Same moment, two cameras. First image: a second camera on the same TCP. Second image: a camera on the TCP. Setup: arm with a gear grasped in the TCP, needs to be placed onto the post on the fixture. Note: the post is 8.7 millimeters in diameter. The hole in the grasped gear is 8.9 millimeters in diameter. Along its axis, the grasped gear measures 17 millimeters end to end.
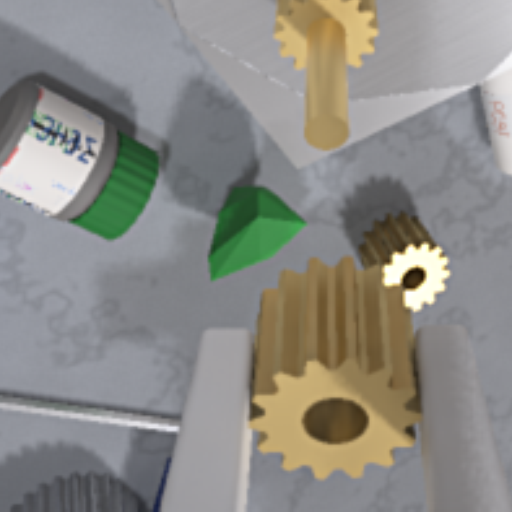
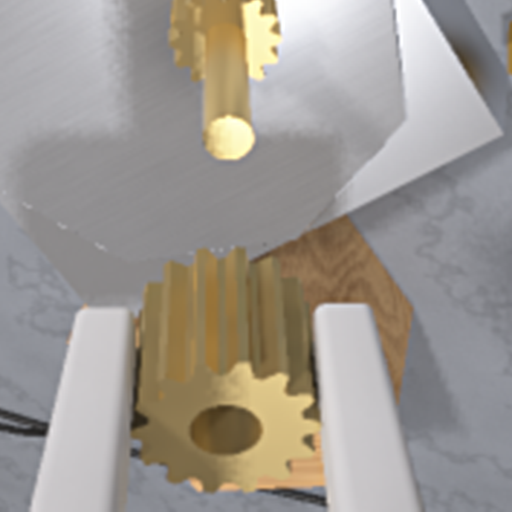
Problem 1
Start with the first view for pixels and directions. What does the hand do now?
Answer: Tilt the gear's rear end 3.7 degrees further from the camera, pivoting on its leading end. Move the gear 1.1 mm to the left and 1.0 mm nearer to the camera. Then slide it straight on.
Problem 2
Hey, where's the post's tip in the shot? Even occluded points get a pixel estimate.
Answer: [326, 132]
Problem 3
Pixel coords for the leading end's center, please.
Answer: [334, 314]
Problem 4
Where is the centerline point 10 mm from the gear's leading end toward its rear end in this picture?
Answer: [334, 372]
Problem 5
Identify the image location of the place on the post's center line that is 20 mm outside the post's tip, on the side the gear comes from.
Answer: [326, 213]
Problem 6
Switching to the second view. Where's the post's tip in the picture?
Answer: [228, 138]
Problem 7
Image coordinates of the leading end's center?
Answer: [224, 310]
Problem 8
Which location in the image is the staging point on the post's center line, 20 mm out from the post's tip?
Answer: [230, 219]
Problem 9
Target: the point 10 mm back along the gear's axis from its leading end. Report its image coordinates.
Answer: [225, 375]
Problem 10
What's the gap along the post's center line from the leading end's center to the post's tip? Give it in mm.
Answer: 39.0 mm
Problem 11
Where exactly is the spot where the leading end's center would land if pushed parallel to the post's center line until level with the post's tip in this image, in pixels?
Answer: [221, 134]
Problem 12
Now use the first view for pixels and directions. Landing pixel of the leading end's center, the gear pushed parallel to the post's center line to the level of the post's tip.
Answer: [332, 136]
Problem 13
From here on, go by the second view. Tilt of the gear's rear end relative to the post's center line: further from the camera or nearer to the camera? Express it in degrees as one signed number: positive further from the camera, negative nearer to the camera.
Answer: 3.7
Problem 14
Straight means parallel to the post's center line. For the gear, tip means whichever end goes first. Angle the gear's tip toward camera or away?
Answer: away
